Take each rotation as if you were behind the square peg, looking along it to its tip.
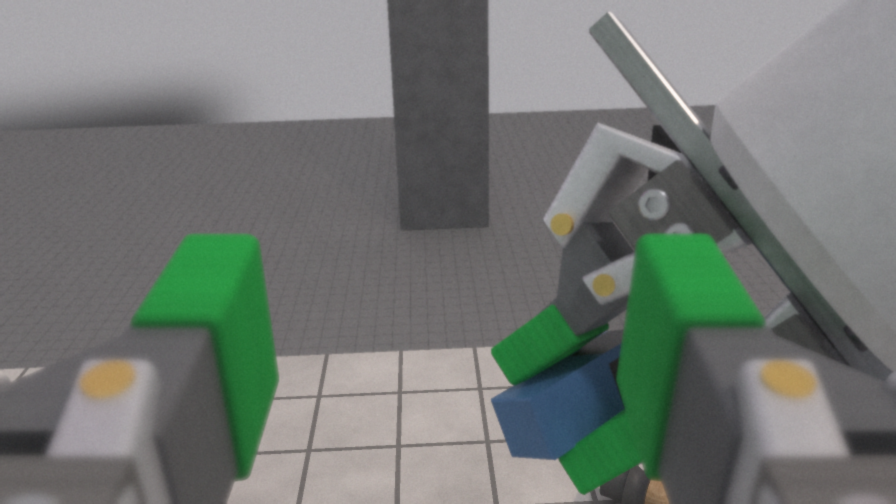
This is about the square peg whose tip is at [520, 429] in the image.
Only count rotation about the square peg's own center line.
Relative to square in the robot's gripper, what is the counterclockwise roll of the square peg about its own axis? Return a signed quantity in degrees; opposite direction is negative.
20.6
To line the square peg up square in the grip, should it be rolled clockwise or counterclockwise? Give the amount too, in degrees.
clockwise, 20.6 deg
